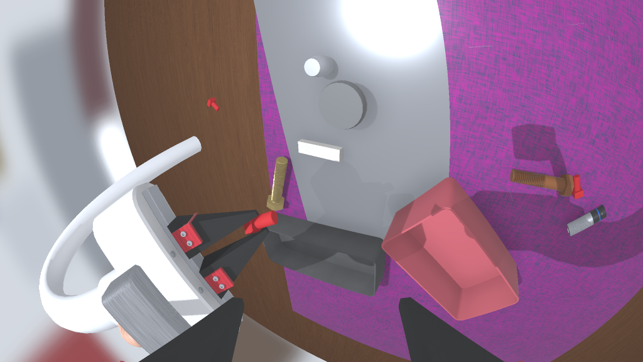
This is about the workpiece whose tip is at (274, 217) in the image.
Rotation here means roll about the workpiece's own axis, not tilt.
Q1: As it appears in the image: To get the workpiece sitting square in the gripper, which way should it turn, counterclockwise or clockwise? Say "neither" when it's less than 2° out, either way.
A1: Counterclockwise
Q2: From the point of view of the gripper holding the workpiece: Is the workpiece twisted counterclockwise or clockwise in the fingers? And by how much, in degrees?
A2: 32° counterclockwise
